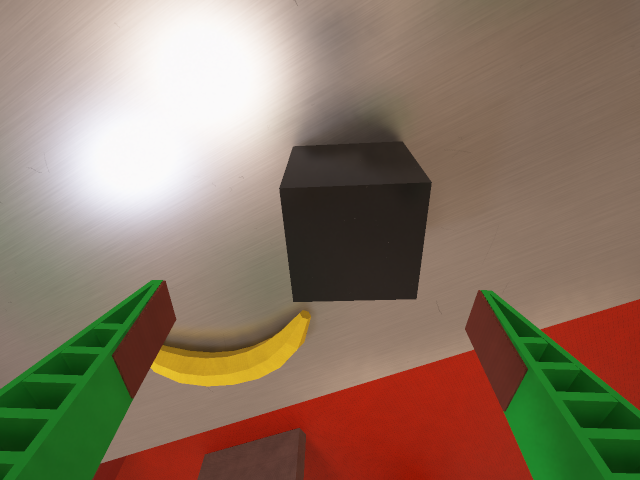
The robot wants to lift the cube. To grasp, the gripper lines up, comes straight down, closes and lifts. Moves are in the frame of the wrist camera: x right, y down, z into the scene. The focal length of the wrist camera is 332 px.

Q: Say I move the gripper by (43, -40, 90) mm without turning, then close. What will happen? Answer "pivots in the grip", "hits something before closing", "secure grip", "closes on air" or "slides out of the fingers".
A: hits something before closing

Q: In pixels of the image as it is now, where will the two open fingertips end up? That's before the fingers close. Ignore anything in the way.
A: (313, 204) and (474, 209)

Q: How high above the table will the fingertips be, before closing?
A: 12 mm
